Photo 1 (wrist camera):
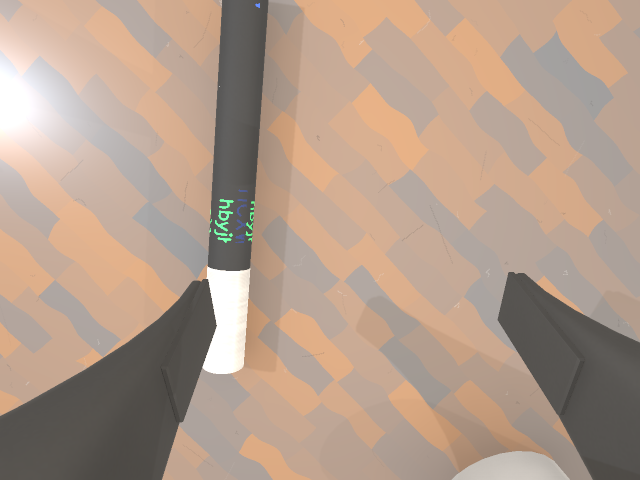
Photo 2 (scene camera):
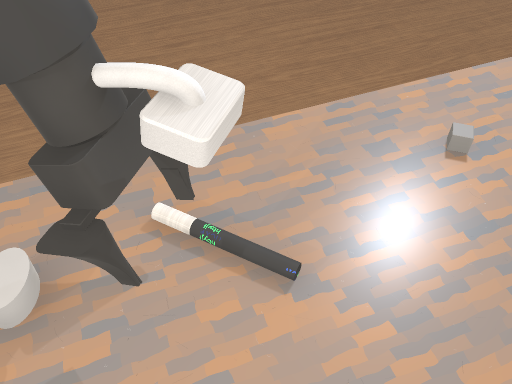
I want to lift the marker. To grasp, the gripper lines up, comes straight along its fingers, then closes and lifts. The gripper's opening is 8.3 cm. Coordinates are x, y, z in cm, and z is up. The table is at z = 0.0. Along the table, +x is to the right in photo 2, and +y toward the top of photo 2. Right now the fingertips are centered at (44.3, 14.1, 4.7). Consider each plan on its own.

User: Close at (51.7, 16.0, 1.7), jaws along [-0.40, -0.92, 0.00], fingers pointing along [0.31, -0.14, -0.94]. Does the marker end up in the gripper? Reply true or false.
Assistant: false

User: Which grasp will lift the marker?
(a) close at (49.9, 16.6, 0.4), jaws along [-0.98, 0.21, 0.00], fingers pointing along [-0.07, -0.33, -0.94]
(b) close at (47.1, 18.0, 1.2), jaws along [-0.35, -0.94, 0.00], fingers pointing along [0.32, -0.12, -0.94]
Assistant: (b)
